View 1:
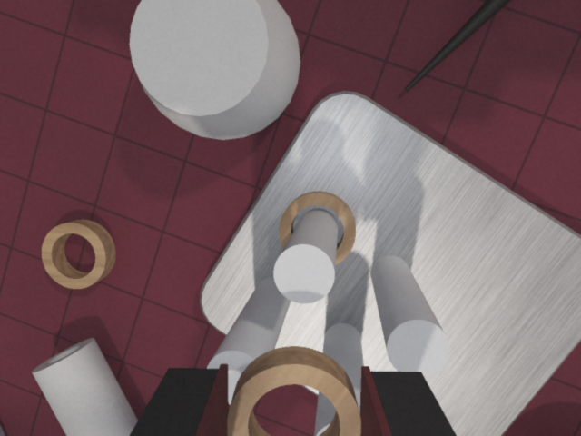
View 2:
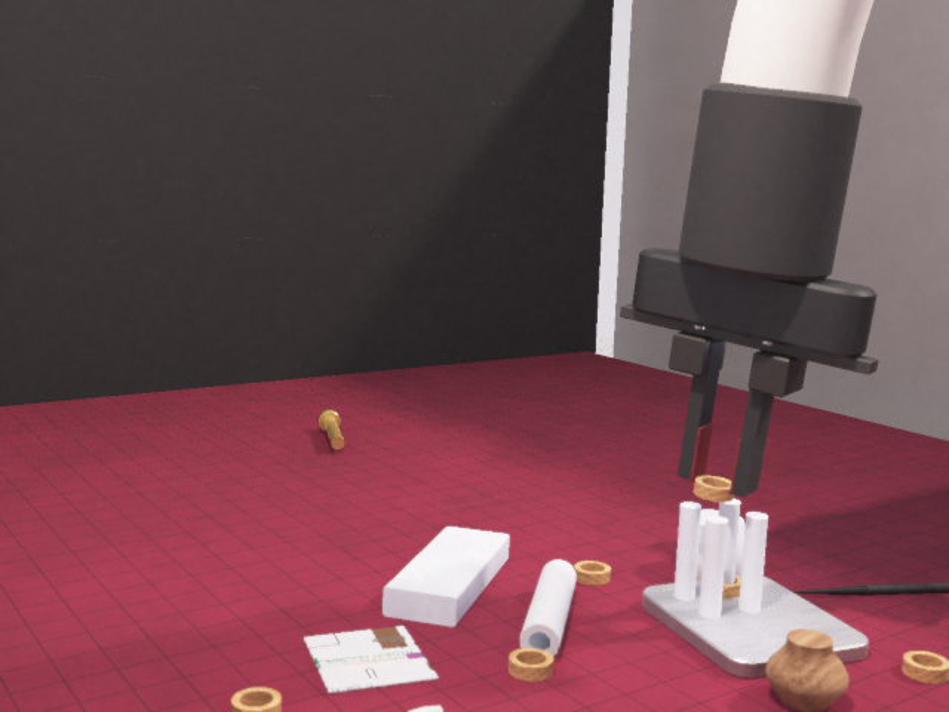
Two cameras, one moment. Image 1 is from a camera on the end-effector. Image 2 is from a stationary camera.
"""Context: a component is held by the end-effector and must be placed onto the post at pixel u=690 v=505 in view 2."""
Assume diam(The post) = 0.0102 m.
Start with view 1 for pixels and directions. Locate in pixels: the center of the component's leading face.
x=294, y=403
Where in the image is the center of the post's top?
x=234, y=378
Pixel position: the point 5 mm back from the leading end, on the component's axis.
x=294, y=421
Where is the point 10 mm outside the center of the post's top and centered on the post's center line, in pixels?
x=219, y=408
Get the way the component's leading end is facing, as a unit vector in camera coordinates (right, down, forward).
[0.01, -0.15, 0.99]
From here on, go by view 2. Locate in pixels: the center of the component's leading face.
x=713, y=495
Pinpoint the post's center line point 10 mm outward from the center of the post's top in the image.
x=692, y=485
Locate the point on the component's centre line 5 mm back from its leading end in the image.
x=715, y=485
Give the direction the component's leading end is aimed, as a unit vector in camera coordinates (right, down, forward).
[-0.11, 0.97, 0.23]
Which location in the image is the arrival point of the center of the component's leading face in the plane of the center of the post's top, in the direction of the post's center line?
x=712, y=510
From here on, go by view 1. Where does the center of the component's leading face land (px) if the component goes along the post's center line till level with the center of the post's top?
x=298, y=381
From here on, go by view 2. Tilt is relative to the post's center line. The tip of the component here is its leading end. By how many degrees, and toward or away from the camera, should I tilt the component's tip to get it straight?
2.1 degrees, toward the camera.
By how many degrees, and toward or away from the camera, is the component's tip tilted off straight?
2.1 degrees, away from the camera.
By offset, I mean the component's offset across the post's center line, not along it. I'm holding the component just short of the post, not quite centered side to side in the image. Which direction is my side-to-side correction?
Leftward.
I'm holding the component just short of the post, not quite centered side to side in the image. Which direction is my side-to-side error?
Rightward.
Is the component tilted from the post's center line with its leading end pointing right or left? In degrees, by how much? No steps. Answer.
Left, 5.0°
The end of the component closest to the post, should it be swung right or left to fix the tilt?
It should be swung right.
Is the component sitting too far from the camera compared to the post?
No
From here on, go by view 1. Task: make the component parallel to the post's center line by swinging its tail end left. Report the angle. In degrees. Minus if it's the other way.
5.1
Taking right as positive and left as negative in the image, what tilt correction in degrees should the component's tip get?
5.1°
